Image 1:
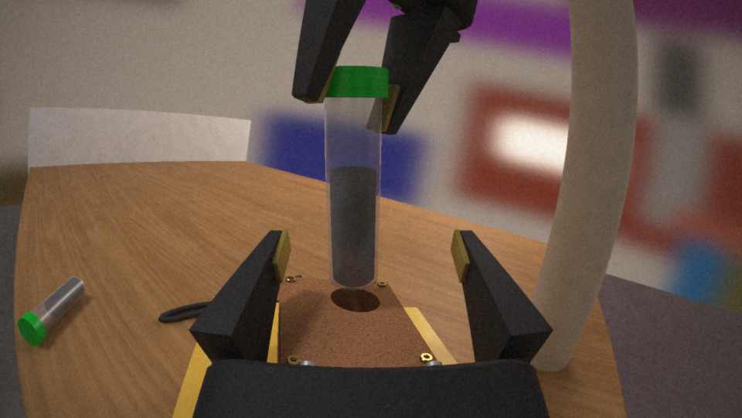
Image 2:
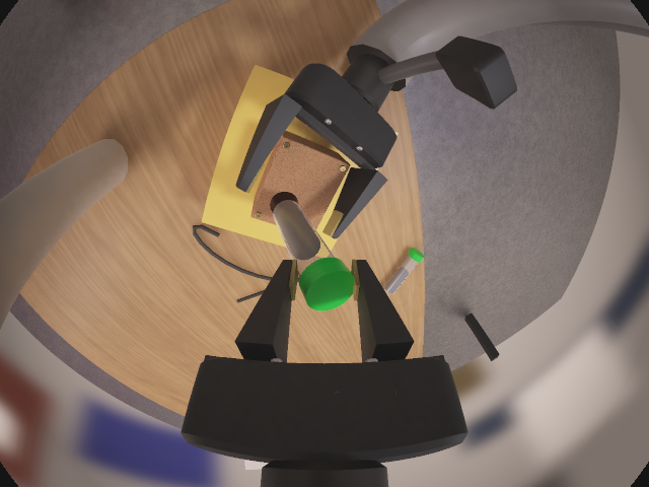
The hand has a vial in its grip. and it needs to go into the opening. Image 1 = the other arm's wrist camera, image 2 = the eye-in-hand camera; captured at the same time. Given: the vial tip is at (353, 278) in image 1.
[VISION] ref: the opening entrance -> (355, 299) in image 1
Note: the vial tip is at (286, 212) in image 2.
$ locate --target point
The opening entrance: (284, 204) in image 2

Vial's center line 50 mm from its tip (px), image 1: (353, 181)
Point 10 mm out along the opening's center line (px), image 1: (358, 282)
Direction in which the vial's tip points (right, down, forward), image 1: [-0.02, 0.94, 0.33]
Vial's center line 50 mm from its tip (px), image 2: (304, 243)
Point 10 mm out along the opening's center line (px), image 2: (284, 209)
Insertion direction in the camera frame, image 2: [-0.18, -0.56, 0.81]
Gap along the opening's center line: 11.2 mm
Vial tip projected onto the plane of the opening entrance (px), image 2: (286, 207)
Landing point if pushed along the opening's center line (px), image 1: (350, 297)
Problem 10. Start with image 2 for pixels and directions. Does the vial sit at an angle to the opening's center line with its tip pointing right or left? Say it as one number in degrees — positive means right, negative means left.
-11
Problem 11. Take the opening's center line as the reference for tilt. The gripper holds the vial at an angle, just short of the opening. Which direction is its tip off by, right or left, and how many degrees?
Left, 11 degrees
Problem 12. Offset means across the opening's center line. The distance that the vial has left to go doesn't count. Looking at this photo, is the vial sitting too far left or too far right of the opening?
It's sitting too far right.
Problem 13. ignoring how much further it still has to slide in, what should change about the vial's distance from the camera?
make it closer
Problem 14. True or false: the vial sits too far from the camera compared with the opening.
True
